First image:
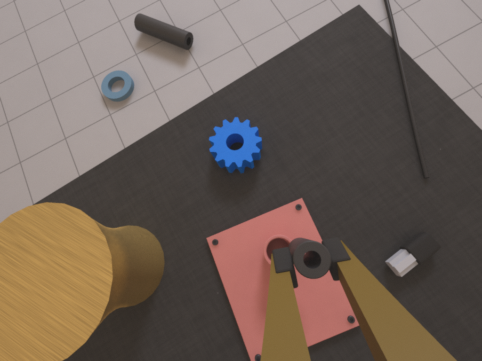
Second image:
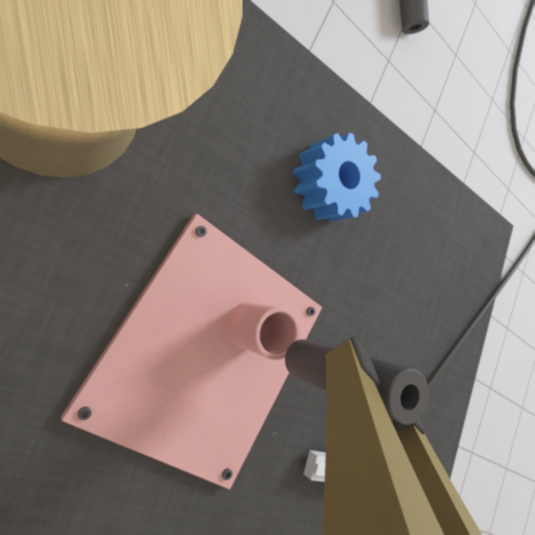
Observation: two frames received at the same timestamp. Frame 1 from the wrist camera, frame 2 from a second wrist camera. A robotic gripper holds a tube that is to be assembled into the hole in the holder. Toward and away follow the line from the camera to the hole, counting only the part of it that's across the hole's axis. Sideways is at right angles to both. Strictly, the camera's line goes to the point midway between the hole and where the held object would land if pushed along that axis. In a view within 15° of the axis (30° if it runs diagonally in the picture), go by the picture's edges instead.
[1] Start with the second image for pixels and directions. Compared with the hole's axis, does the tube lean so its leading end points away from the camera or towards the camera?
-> away

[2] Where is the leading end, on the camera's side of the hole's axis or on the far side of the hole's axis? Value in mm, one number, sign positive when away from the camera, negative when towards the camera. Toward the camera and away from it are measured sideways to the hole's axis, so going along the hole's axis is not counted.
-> 11

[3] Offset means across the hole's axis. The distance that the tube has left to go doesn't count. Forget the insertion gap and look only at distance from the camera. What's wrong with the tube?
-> Too far from the camera.
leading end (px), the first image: (300, 250)
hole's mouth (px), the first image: (279, 251)
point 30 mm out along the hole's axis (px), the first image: (282, 254)
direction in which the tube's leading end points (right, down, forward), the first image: [0.14, 0.19, 0.97]
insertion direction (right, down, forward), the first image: [0.10, 0.22, 0.97]
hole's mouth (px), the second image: (278, 333)
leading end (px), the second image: (301, 358)
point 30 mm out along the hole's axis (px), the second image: (325, 347)
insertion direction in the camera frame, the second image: [-0.49, 0.00, 0.87]
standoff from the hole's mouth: 4 mm
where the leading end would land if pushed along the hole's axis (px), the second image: (295, 356)
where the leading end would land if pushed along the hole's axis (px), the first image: (299, 249)

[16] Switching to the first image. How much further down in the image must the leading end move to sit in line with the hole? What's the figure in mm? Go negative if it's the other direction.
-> 1
